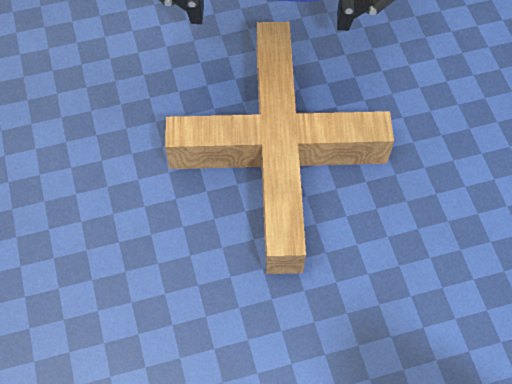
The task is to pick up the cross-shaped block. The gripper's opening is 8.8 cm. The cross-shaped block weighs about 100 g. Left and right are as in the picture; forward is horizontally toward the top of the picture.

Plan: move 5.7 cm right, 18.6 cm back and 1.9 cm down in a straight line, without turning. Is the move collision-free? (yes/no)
no
